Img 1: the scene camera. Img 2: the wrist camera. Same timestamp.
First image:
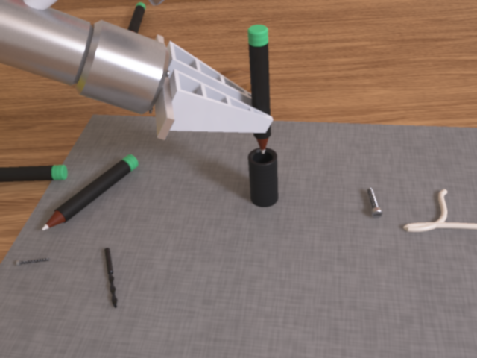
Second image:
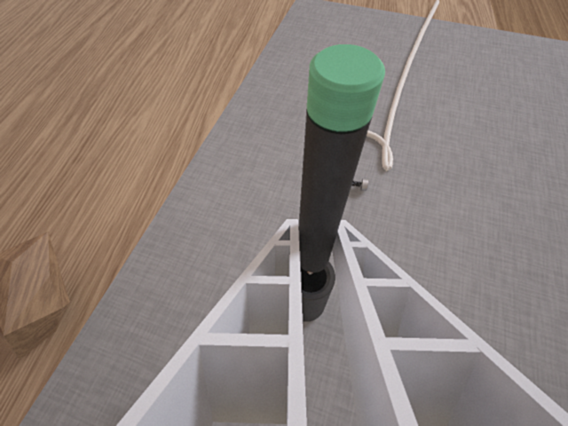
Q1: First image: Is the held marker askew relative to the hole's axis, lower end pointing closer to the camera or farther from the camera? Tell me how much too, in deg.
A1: 0°

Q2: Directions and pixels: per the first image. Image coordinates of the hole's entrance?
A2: (262, 155)

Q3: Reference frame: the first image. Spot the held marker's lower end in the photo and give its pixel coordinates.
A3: (263, 153)

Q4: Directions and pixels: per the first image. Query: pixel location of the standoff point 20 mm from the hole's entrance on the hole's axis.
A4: (261, 137)

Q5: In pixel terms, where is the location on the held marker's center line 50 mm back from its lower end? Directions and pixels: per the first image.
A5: (260, 104)

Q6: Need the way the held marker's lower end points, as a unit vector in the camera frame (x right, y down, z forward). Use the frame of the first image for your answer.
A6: [0.06, 0.77, 0.64]

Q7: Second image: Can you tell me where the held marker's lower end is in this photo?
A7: (309, 272)

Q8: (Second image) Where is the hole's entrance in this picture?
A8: (310, 275)

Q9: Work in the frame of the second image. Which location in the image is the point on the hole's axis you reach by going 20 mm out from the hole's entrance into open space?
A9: (313, 260)

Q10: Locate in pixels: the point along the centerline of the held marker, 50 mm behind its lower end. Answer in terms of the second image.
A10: (318, 225)

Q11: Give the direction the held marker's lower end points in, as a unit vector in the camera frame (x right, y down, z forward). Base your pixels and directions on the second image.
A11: [0.01, 0.51, 0.86]

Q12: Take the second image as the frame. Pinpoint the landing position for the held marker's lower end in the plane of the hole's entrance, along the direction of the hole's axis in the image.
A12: (309, 274)

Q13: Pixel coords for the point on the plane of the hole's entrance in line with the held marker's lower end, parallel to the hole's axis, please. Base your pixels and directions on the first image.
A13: (263, 155)

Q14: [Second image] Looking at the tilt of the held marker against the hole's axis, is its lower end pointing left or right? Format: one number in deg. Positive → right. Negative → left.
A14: 0
